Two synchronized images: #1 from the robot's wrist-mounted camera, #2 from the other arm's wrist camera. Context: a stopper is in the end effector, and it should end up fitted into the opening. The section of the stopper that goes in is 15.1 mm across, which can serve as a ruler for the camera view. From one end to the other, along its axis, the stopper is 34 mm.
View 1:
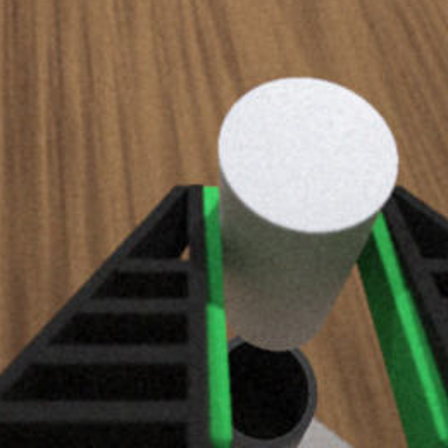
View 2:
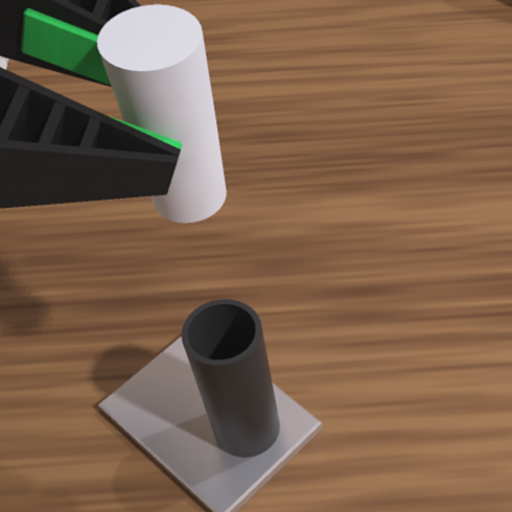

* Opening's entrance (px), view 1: [261, 387]
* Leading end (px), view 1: [274, 293]
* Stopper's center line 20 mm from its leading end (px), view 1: [291, 220]
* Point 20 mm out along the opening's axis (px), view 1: [272, 350]
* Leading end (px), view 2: [189, 195]
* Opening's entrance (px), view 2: [221, 331]
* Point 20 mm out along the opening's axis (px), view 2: [207, 277]
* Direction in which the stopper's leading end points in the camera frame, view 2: [0.01, 0.52, 0.85]
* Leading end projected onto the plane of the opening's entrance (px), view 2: [223, 325]
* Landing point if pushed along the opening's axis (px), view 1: [251, 387]
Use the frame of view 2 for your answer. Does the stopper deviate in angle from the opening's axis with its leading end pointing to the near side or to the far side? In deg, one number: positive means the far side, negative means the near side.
0
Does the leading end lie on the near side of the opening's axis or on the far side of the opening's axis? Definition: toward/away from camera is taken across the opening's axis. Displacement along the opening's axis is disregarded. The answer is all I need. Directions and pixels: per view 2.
Far side
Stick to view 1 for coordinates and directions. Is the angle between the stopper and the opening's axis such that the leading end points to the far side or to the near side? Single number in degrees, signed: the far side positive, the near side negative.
0
